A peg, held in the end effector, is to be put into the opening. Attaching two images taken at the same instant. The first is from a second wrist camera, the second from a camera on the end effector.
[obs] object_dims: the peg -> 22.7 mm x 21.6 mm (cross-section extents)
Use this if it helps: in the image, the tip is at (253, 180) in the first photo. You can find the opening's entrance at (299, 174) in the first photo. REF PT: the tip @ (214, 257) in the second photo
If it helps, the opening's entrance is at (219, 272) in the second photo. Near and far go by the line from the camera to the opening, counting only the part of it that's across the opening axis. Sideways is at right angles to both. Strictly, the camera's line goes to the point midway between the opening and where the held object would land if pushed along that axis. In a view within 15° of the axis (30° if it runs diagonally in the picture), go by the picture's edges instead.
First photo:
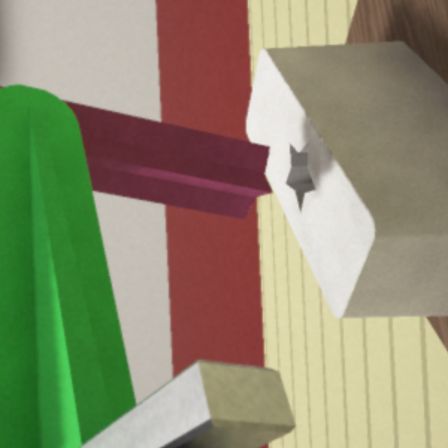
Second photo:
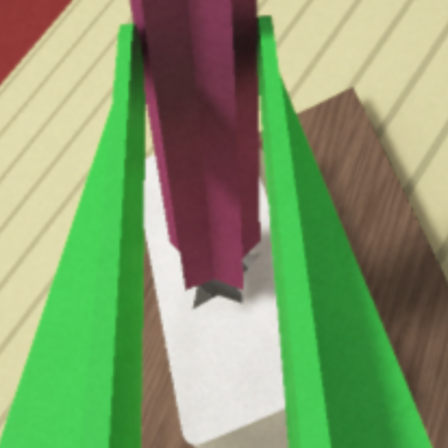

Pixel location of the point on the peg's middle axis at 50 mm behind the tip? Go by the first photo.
(98, 148)

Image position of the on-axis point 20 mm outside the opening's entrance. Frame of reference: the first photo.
(233, 177)

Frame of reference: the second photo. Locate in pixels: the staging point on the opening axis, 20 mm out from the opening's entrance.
(186, 235)

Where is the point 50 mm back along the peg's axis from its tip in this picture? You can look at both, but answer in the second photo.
(203, 132)

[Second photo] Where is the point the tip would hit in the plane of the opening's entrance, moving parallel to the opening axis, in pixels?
(242, 288)

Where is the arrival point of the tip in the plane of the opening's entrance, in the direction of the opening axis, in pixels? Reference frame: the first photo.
(311, 177)

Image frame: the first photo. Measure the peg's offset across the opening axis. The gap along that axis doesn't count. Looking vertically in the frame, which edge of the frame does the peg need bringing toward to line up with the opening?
The top edge

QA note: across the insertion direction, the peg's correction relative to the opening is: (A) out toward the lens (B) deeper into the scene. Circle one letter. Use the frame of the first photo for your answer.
B

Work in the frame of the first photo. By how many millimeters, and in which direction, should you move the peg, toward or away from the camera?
8.9 mm away from the camera

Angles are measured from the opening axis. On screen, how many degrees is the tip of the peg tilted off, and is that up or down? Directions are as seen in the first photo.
12°, down

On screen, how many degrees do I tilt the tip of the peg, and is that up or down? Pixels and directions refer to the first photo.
12°, up

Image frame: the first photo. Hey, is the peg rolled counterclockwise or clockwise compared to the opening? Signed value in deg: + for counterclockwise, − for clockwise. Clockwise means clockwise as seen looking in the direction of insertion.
5

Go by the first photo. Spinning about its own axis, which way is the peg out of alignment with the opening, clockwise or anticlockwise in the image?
It's out anticlockwise.

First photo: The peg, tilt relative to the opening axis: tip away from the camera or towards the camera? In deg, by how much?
away, 19°
